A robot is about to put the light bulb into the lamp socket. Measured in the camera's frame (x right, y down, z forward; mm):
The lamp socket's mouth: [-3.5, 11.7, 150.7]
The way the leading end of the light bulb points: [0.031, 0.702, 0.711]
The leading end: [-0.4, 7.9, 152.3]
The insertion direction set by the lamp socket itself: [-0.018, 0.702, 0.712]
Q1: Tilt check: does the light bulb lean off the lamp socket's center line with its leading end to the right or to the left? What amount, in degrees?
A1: right, 3°
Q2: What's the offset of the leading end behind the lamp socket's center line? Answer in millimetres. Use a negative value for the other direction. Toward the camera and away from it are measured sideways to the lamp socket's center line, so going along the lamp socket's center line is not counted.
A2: 3.9
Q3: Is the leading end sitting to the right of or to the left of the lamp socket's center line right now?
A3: right
